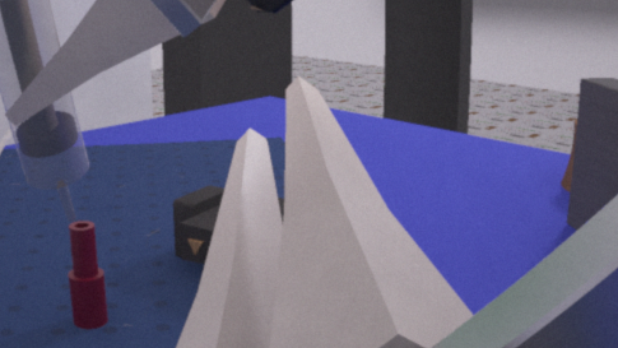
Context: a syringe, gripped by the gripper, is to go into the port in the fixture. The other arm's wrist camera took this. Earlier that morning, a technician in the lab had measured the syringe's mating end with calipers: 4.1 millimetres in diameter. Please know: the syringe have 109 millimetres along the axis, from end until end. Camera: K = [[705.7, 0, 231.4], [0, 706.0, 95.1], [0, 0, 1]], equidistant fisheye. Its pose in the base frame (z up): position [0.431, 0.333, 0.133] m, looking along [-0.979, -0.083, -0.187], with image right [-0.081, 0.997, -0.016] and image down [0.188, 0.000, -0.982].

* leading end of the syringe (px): (71, 219)
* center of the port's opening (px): (81, 225)
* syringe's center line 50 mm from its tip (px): (37, 99)
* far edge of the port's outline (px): (81, 222)
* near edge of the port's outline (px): (81, 228)
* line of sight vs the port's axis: 69 deg
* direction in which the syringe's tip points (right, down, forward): [0.12, 0.88, 0.46]
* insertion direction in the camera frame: [0.02, 0.98, 0.19]
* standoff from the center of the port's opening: 2.4 mm
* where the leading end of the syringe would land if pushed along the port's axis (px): (72, 225)
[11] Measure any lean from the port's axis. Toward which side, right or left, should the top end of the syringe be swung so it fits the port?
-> right
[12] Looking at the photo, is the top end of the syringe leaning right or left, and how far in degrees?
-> Left, 10°
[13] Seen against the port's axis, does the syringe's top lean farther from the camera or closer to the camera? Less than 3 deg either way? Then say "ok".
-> closer
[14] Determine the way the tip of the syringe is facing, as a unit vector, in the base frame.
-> [-0.30, 0.08, -0.95]
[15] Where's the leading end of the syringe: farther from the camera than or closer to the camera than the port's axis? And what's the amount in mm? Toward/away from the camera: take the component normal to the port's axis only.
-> farther, 1.1 mm
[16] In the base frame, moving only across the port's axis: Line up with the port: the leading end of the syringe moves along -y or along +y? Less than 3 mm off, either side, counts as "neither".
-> +y
